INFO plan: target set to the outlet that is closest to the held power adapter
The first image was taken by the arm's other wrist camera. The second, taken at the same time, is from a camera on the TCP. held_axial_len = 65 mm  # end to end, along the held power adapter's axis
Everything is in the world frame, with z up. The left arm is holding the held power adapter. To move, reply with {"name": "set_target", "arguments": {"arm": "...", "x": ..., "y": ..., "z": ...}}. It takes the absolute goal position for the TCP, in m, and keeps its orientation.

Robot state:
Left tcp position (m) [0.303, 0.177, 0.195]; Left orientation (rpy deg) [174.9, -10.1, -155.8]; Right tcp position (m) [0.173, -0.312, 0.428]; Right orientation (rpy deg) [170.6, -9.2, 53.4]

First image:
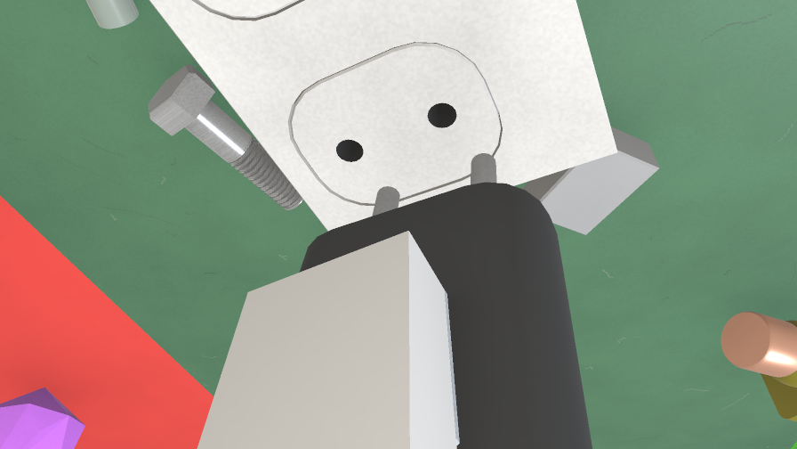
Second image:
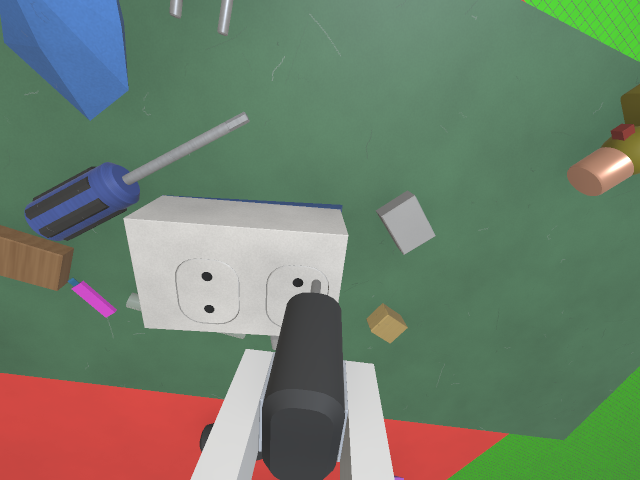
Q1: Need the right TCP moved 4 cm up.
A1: {"name": "set_target", "arguments": {"arm": "right", "x": 0.173, "y": -0.312, "z": 0.468}}
